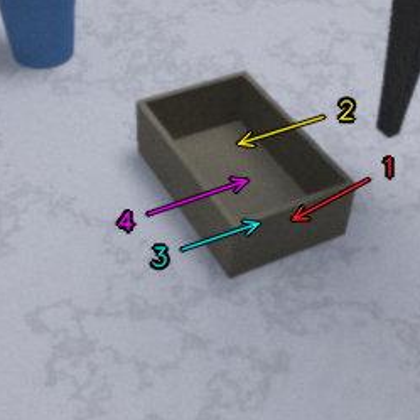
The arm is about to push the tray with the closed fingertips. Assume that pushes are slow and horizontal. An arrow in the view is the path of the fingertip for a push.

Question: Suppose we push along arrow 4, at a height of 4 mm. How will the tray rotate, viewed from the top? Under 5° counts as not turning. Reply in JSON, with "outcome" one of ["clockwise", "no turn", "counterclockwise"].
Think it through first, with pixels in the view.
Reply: The push goes from [147, 213] to [246, 180].
In the view, it goes mostly right.
The center of mass is at [237, 172]. Projected to the push's height, it's at [236, 185].
The push's line passes through the center of mass.
Pushing right, through the center of mass, slides it with almost no turn.
Answer: {"outcome": "no turn"}
